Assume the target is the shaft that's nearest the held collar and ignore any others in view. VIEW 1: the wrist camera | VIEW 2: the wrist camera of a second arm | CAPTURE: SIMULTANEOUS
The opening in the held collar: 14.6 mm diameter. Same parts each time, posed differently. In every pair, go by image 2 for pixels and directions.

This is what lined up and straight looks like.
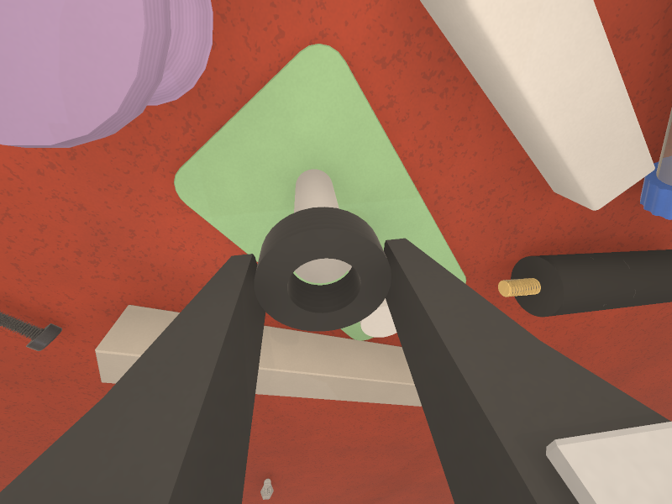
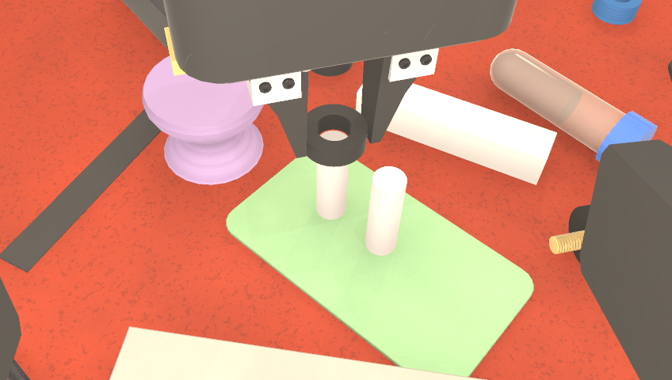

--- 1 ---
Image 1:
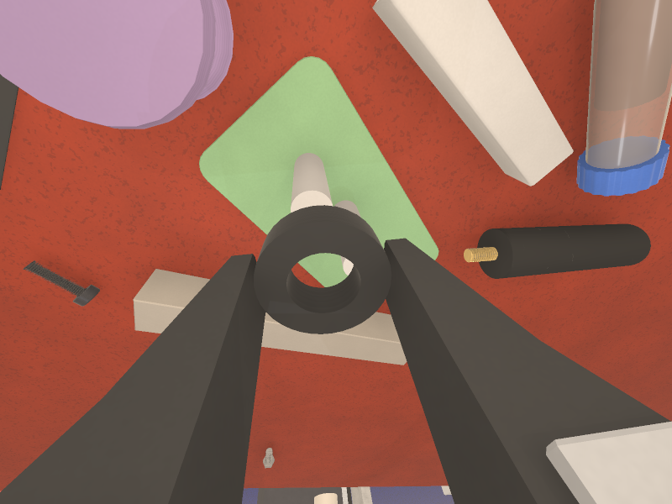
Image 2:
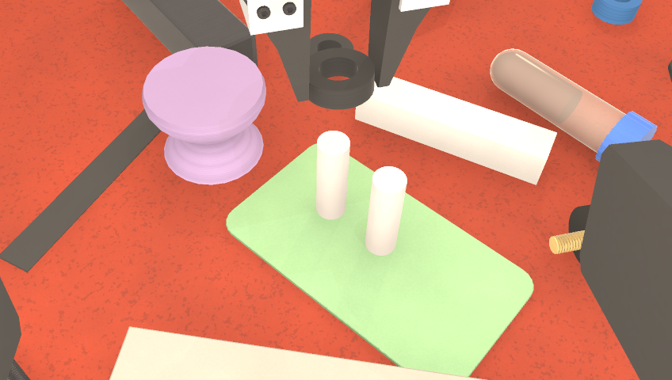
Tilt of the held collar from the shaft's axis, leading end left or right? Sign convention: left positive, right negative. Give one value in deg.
-3
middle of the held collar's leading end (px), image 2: x=338, y=87
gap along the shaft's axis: 29.0 mm

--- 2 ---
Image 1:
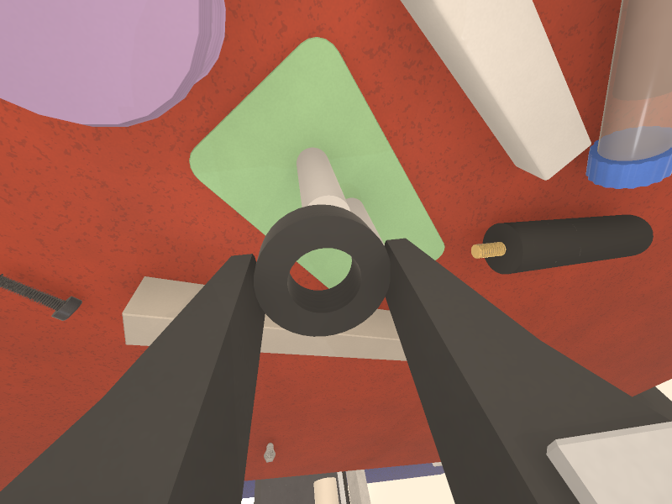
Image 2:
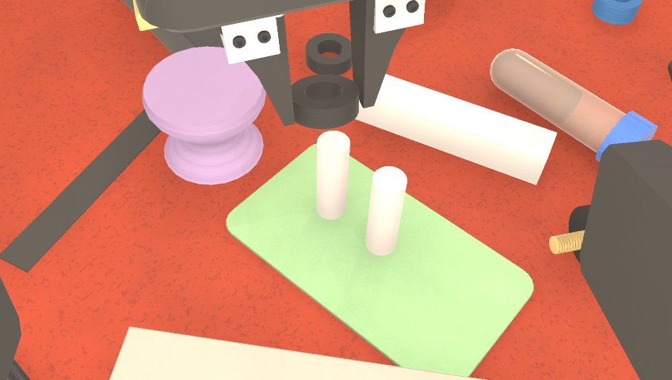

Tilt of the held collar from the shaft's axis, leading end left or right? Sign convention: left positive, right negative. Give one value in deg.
-3
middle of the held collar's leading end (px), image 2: x=324, y=111
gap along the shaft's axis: 19.3 mm
